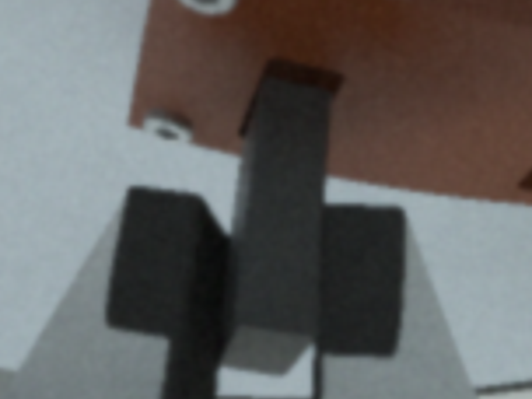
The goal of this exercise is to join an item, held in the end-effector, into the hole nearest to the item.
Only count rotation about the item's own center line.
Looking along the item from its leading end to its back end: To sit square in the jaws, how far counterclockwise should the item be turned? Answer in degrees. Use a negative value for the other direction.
-20

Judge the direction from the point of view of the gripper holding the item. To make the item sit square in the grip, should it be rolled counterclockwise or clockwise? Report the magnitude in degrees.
20° counterclockwise
